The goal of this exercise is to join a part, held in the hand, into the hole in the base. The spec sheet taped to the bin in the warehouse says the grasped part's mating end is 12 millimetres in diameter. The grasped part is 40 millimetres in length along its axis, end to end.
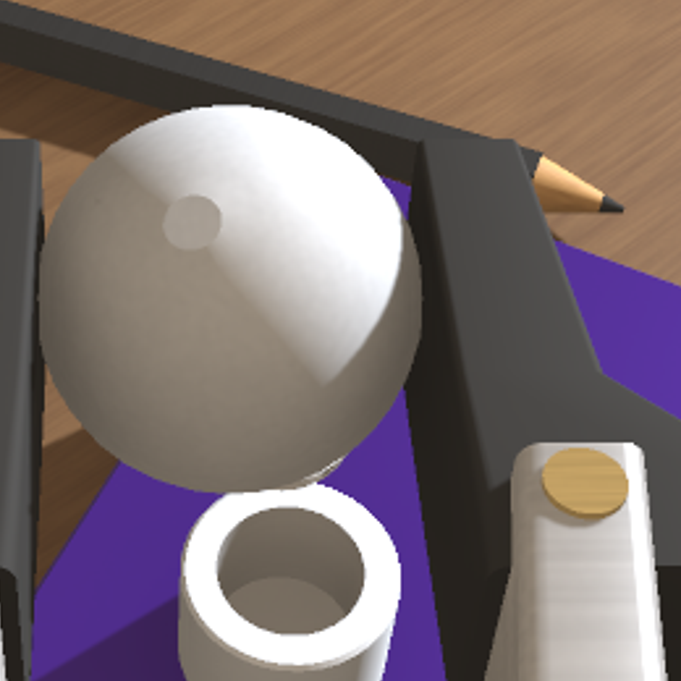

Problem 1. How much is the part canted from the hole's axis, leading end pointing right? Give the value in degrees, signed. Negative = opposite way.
+10
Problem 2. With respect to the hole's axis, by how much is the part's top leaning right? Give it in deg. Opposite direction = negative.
-10
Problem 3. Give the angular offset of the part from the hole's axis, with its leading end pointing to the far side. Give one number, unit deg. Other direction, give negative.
+19
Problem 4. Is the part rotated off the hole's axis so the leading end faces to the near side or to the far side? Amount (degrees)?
far side, 19 degrees
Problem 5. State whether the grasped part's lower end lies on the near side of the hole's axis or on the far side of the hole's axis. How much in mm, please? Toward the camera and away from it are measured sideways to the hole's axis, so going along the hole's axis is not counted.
far side, 3.7 mm
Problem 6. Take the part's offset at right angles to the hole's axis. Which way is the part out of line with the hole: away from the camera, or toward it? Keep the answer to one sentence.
It is out of line away from the camera.
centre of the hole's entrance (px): (290, 569)
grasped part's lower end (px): (285, 422)
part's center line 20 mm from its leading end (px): (245, 336)
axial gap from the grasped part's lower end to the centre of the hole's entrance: 16.2 mm
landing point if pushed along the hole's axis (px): (274, 530)
